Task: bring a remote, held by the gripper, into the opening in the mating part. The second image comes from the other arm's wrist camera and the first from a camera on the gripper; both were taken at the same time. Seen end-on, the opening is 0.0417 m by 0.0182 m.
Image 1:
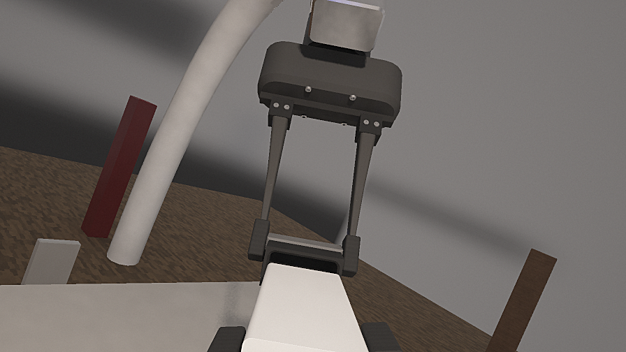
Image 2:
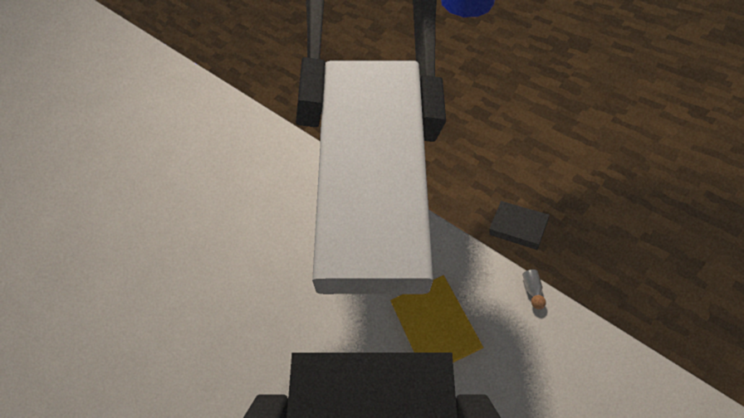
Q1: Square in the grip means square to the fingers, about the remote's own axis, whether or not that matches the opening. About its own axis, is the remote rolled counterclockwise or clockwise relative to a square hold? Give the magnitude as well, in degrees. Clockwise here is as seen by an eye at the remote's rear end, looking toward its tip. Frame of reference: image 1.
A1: 11° clockwise

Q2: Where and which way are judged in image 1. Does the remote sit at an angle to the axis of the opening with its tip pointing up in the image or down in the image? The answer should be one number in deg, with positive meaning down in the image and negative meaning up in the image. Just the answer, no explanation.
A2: 0

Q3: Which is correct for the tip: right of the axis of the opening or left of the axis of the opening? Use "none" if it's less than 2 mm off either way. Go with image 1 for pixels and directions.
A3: none

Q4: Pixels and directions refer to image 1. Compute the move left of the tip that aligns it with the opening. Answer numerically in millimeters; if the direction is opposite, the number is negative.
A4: -0.2
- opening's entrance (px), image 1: x=301, y=272
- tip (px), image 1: x=301, y=283
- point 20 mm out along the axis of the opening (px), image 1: x=302, y=281
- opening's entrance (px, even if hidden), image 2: x=371, y=360
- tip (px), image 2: x=372, y=286
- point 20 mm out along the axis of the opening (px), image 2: x=371, y=299
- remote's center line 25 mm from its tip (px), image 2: x=372, y=221
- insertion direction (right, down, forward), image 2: [0.00, 0.89, -0.47]
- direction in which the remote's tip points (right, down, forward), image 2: [0.00, 0.89, -0.47]
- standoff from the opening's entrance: 24.4 mm
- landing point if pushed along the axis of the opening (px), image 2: x=372, y=360
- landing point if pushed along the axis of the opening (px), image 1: x=301, y=272

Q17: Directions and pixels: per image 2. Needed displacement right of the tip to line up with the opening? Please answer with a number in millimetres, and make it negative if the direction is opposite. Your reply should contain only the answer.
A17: -0.3
